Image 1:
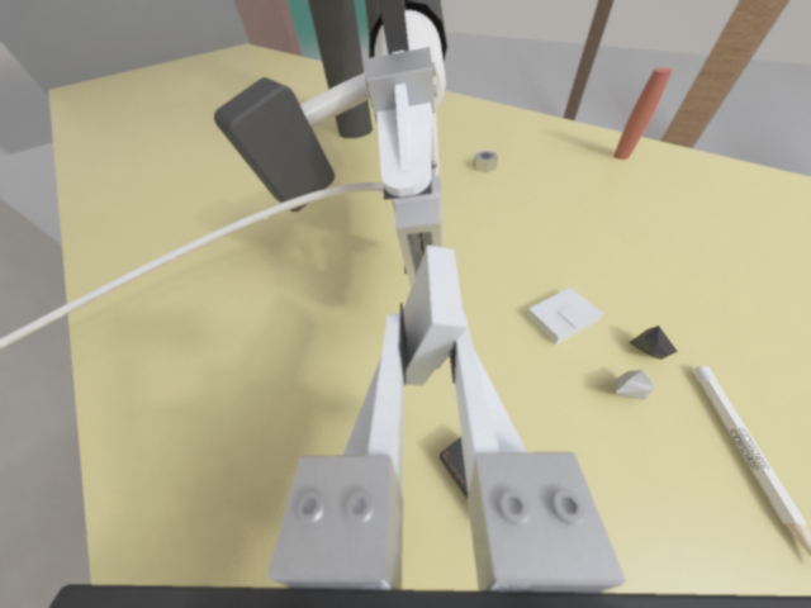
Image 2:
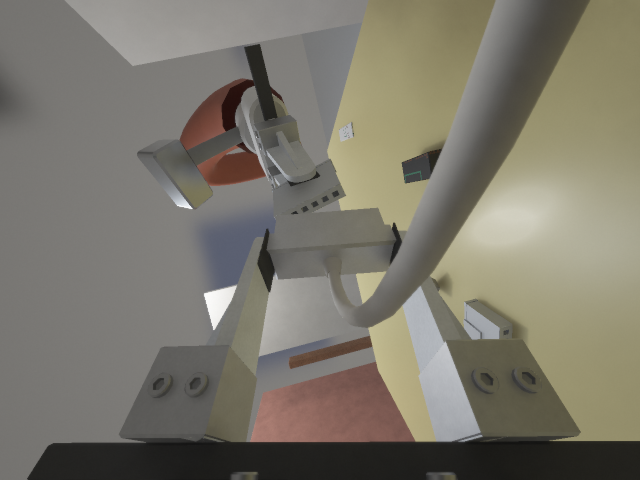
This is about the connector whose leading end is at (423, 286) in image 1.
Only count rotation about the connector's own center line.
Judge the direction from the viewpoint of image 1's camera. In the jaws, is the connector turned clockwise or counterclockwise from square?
Clockwise
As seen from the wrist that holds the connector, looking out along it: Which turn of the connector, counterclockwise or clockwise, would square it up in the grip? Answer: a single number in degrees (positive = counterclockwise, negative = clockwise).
17.7
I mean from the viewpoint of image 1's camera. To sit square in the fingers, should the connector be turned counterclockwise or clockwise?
Counterclockwise
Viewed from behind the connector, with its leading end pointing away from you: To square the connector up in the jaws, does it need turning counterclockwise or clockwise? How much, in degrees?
Counterclockwise, 17.7°
